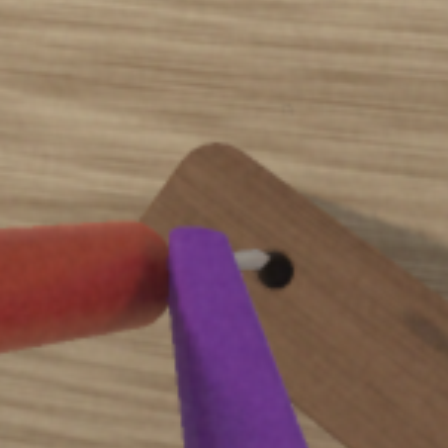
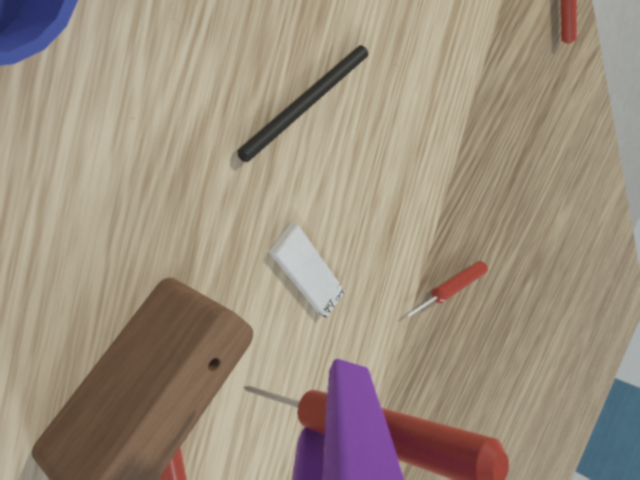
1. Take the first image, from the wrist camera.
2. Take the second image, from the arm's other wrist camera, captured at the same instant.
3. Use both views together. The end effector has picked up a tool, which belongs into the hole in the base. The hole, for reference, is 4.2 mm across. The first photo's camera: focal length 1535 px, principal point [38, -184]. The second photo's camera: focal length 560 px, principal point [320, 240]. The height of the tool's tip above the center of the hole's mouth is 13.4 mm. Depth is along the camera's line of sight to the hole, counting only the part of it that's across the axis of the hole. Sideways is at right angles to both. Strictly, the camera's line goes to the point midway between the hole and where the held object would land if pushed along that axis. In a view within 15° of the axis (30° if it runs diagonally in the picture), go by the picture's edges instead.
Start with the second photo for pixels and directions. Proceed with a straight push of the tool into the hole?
No. Tilt the tool's tail end 9 deg toward the bottom of the picture and 16 deg away from the viewer, pivoting on its tip. Then guide it straight in.
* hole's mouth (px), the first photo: [274, 270]
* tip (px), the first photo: [268, 257]
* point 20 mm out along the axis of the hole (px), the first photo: [251, 255]
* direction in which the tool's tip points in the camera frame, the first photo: [0.53, 0.19, 0.83]
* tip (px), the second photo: [243, 387]
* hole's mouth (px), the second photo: [214, 365]
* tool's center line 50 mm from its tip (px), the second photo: [370, 426]
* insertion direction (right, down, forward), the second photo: [-0.72, -0.27, 0.64]
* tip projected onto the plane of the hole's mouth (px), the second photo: [214, 367]
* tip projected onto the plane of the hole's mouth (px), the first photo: [282, 267]
